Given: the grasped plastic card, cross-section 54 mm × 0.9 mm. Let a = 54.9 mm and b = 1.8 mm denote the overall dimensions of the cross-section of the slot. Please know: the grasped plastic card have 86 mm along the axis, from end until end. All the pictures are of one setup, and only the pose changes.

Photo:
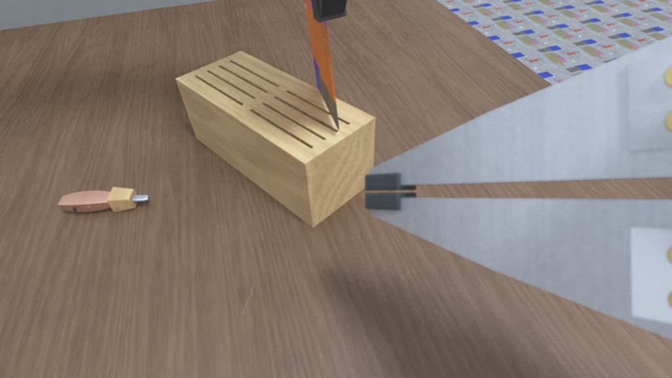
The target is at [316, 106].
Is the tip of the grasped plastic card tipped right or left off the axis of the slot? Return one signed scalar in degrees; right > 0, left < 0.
+4

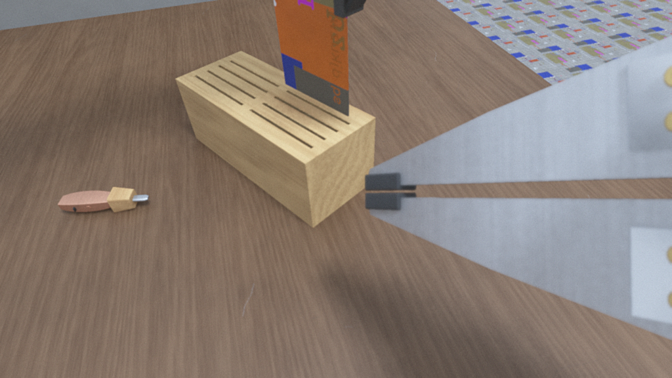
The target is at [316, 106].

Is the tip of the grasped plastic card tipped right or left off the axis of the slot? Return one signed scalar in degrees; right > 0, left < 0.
0

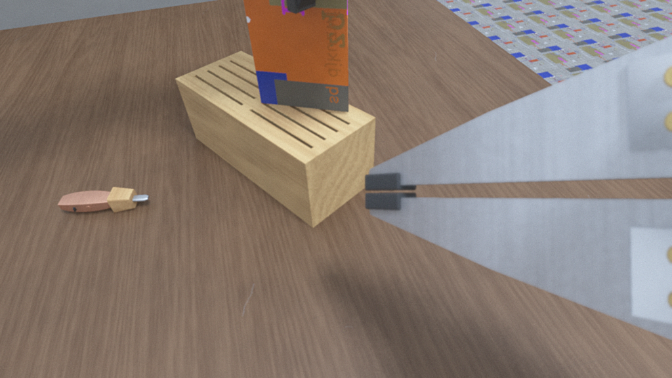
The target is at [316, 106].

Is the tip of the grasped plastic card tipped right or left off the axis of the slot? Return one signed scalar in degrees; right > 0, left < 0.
-1

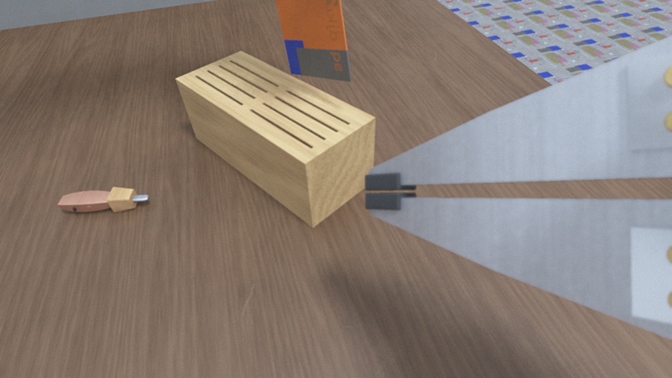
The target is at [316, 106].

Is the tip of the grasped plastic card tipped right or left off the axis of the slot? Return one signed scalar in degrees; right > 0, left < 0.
+6

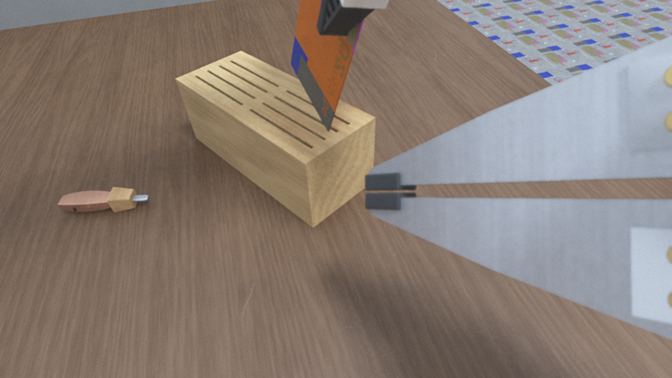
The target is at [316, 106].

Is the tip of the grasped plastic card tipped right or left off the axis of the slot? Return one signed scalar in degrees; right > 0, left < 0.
-13
